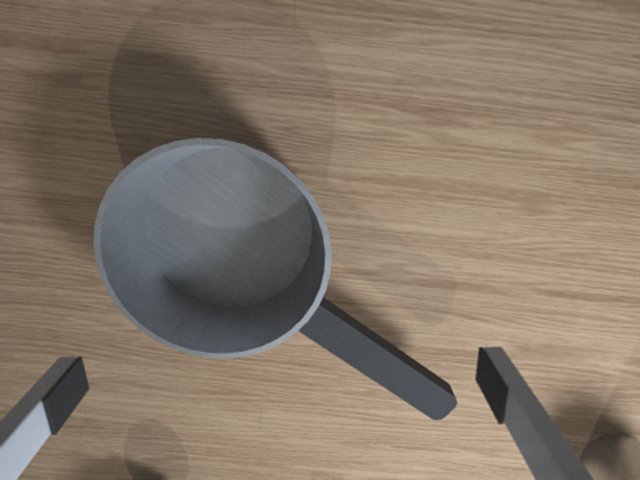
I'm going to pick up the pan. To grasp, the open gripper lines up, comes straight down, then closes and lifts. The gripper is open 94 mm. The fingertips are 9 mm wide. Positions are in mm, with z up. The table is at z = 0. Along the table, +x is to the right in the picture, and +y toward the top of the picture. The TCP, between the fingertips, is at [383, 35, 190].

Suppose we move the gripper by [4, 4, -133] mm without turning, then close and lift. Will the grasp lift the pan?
No.

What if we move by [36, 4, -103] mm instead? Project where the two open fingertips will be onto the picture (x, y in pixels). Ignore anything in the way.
[274, 225] and [480, 220]

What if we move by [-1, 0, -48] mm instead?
[149, 285] and [424, 279]

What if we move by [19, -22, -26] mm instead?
[199, 379] and [500, 372]

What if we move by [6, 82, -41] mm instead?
[127, 17] and [481, 8]

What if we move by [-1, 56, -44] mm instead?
[123, 117] and [445, 109]
